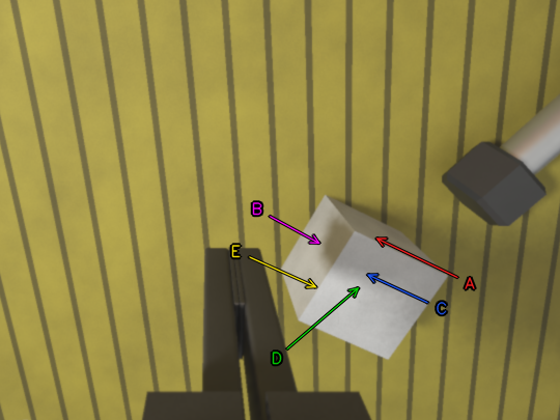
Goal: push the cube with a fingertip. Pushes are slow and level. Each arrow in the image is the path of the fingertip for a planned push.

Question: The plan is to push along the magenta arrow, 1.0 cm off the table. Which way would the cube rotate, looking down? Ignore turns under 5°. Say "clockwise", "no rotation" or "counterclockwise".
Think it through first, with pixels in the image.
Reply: The push goes from (269, 216) to (318, 242).
In the image, it goes mostly right.
The center of mass is at (354, 271). Projected to the push's height, it's at (344, 257).
The push's line passes through the center of mass.
Pushing right, through the center of mass, slides it with almost no turn.
Answer: no rotation
